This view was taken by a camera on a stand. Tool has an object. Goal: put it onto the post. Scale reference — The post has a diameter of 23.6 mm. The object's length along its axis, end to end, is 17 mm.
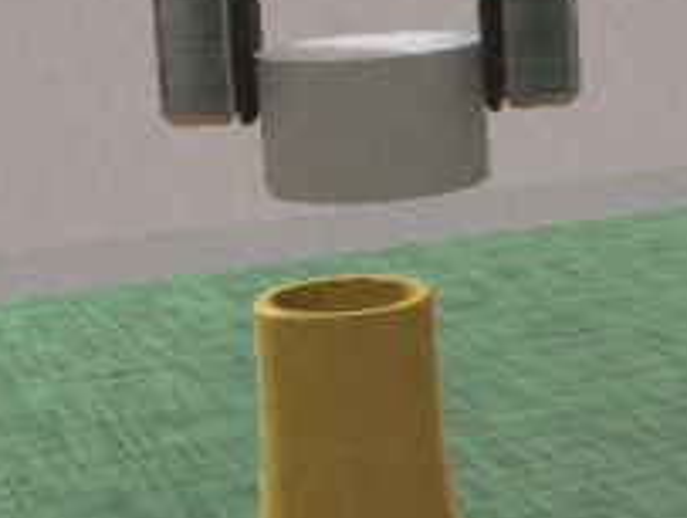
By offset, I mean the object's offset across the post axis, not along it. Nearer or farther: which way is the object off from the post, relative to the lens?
Nearer
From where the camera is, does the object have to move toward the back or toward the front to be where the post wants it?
back
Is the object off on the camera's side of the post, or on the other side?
the camera's side
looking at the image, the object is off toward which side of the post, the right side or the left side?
the right side
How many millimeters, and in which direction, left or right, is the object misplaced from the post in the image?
5.5 mm, right
